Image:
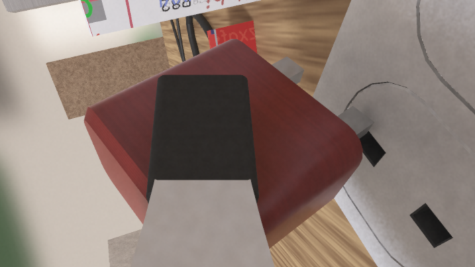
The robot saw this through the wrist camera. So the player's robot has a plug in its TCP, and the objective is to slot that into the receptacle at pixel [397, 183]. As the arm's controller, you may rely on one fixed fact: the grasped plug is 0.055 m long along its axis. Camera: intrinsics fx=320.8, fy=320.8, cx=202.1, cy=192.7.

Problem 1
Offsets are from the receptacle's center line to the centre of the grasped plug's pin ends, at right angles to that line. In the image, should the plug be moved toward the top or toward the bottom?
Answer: Bottom

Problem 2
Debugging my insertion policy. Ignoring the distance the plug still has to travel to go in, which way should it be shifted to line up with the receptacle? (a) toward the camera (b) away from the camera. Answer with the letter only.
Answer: a

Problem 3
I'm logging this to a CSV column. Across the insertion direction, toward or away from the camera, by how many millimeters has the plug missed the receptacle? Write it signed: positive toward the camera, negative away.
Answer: -9

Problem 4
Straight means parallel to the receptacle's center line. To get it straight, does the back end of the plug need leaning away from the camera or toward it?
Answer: Away from the camera

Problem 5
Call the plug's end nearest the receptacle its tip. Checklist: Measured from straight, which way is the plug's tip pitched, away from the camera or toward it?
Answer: The tip is pitched 10° away from the camera.

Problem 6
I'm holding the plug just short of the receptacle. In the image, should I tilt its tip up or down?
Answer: Down

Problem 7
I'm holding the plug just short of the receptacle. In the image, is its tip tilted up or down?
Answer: Up
